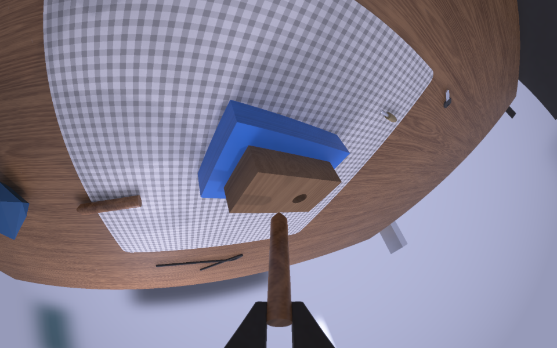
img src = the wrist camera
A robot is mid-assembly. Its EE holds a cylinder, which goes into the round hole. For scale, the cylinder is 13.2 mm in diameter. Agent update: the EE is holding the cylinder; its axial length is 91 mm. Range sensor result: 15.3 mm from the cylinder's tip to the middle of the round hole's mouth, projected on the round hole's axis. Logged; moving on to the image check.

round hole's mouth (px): (299, 198)
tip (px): (279, 214)
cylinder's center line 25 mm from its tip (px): (279, 236)
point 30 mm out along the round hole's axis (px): (312, 226)
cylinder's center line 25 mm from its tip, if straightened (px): (289, 242)
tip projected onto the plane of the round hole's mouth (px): (273, 199)
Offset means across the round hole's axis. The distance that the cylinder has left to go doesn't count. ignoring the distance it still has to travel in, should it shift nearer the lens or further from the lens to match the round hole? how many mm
further from the lens, 20 mm
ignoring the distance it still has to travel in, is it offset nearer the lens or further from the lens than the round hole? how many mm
nearer the lens, 20 mm
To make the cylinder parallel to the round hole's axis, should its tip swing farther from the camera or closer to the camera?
closer
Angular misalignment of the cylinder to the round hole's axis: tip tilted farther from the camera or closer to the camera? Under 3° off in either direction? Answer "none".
farther
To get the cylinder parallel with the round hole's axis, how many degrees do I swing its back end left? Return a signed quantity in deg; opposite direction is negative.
-11
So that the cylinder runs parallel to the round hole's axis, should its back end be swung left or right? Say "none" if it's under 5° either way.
right
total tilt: 32°
